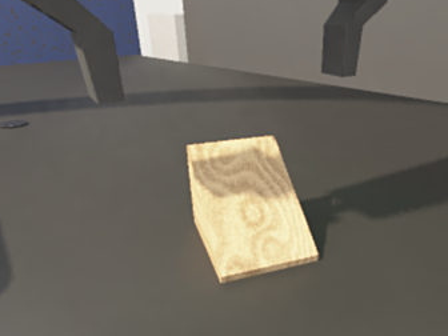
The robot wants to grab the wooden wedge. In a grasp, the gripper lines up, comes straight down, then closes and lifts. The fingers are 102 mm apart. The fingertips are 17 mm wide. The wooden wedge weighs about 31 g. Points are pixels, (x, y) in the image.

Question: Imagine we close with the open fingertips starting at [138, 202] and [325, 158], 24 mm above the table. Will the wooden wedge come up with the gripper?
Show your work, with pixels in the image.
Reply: Way in: clear.
The fingers overlap it by 16 mm from their tips.
Width at the pads: 45 mm
Once gripped, the pads press on it about 5° from head-on.
Weight: about 31 g
Center of mass: [245, 206], 12 mm horizontally from the middle of where it's gripped
The pads can hold that.
Answer: Yes
